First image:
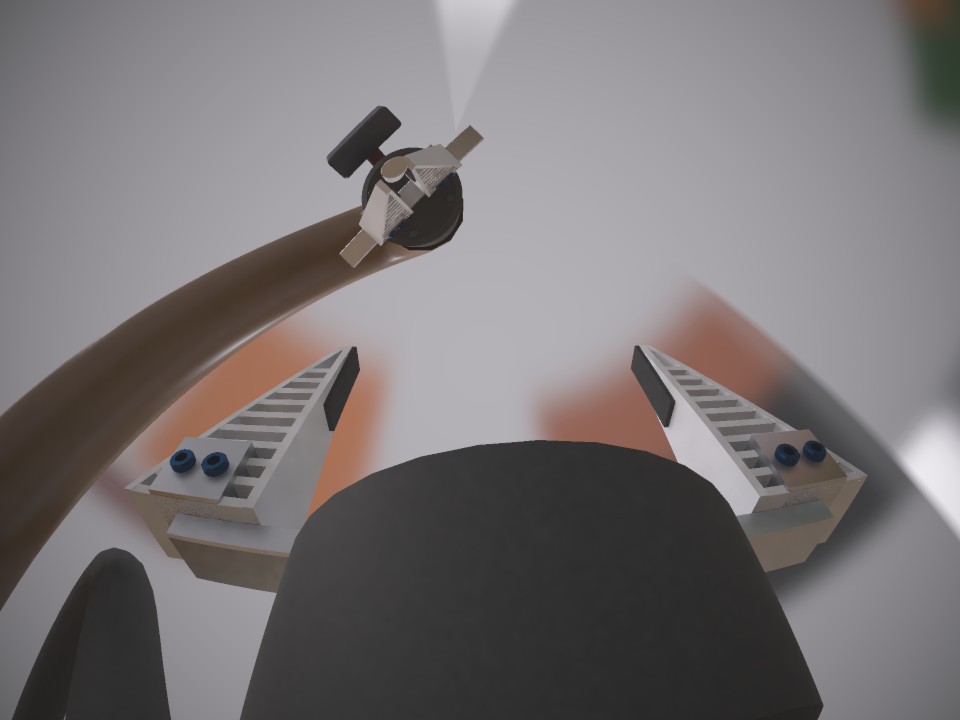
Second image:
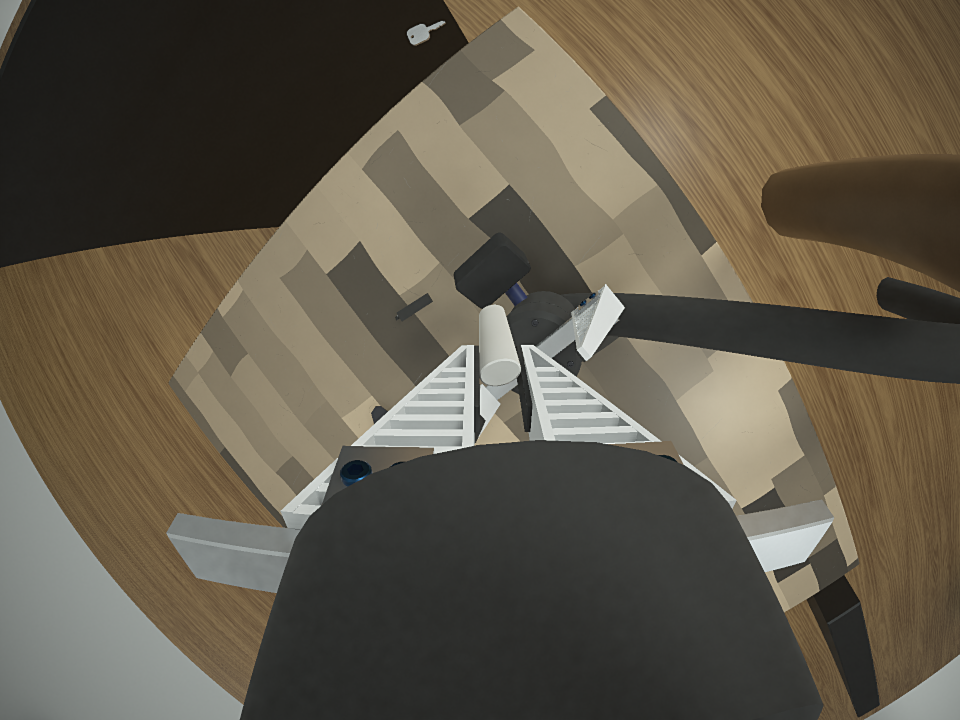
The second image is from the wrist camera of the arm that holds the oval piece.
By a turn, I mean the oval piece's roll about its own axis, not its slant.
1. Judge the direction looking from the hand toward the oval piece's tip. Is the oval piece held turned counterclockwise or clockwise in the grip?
Counterclockwise

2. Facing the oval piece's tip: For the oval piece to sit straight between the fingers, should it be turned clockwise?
No

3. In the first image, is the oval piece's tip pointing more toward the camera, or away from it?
Toward
